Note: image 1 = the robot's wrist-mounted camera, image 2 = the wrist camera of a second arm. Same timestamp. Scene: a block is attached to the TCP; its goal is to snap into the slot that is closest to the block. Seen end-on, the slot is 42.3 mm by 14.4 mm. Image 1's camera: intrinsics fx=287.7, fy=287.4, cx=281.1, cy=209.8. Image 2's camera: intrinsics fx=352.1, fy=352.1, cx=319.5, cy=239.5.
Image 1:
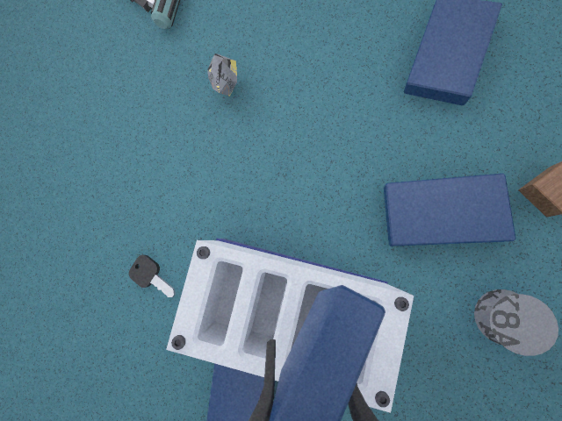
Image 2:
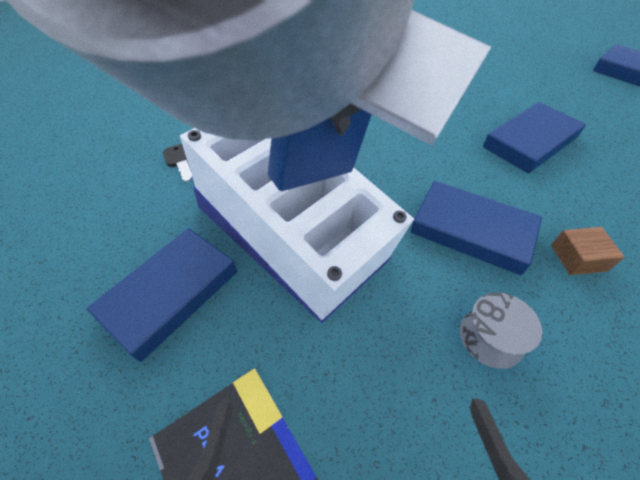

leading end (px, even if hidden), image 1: (313, 337)
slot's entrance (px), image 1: (310, 328)
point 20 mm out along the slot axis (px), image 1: (314, 341)
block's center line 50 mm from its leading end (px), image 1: (321, 359)
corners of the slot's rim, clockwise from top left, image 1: (306, 283), (334, 290), (315, 374), (287, 366)
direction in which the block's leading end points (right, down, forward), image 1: [0.05, 0.29, 0.96]
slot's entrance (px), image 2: (309, 189)
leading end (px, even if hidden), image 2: (311, 173)
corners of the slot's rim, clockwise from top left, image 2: (267, 202), (328, 161), (347, 177), (287, 221)
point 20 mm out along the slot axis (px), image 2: (313, 162)
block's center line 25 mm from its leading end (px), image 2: (321, 128)
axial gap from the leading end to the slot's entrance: 13.0 mm
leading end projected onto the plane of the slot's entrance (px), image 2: (308, 190)
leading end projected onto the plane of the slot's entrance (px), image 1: (311, 329)

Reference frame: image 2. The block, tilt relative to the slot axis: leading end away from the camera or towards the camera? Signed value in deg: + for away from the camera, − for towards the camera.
-10

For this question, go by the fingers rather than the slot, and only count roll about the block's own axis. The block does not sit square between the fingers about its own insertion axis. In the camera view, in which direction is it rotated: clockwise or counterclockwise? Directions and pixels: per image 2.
Clockwise

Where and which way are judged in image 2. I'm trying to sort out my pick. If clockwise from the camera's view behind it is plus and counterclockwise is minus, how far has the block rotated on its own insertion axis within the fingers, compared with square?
28°

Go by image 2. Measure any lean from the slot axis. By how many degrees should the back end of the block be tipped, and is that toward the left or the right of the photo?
3°, toward the left.

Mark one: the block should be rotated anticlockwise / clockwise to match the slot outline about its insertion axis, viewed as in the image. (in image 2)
anticlockwise

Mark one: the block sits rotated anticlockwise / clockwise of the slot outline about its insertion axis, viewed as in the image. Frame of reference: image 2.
clockwise
